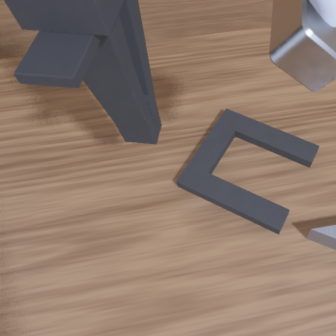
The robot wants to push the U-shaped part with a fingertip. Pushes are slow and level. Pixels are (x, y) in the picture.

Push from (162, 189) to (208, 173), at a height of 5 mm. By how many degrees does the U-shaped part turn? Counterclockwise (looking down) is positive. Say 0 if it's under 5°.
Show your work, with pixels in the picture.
In the picture, it goes mostly right.
The center of mass is at (242, 162).
The push's line passes through the center of mass.
Pushing right, through the center of mass, slides it with almost no turn.
Answer: 0
